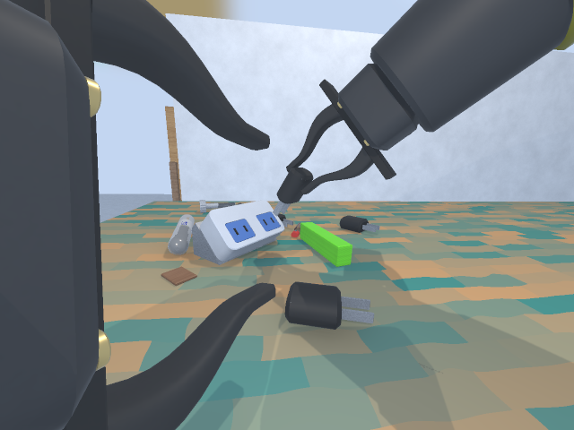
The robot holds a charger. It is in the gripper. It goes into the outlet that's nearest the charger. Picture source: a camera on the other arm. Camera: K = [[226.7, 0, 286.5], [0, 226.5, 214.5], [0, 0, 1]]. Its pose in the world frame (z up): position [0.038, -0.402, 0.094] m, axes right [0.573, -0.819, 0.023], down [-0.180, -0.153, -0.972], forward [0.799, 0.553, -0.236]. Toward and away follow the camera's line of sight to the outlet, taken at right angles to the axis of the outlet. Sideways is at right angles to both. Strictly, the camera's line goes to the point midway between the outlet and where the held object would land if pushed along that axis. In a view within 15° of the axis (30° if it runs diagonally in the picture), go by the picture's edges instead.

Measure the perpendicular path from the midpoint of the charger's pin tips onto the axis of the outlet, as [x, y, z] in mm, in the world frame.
[11.4, 3.3, 3.4]
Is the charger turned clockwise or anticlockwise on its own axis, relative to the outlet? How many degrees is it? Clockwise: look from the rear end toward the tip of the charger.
Can't tell exactly from this view: somewhere between 17.0° clockwise and 14.0° anticlockwise. A closer look or another angle would help.
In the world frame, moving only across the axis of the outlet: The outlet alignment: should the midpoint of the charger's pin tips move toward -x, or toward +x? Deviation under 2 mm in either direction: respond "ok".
+x
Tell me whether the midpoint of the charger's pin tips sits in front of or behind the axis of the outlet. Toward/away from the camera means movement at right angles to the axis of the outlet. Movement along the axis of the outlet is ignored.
In front
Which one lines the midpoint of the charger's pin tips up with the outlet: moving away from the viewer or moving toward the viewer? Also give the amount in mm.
Away, 12.3 mm
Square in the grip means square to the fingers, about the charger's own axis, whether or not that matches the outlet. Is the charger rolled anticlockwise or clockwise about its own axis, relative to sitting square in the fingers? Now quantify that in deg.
Can't tell exactly from this view: somewhere between 18.0° clockwise and 12.0° anticlockwise. I'd look again from closer, or from another side.
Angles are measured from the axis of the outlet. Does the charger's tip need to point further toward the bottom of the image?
No
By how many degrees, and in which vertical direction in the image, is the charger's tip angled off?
12.7° down
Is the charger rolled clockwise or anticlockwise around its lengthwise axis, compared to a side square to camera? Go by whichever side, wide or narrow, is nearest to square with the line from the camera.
Clockwise
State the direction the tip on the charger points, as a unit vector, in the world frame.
[-0.05, 0.53, -0.85]
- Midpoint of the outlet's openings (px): (268, 221)
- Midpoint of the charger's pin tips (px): (278, 213)
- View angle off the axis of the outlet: 51.4°
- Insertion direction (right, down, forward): [-0.60, 0.56, 0.56]
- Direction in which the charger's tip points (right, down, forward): [-0.48, 0.75, 0.45]
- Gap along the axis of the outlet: 25.9 mm
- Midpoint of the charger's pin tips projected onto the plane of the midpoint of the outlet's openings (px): (264, 226)
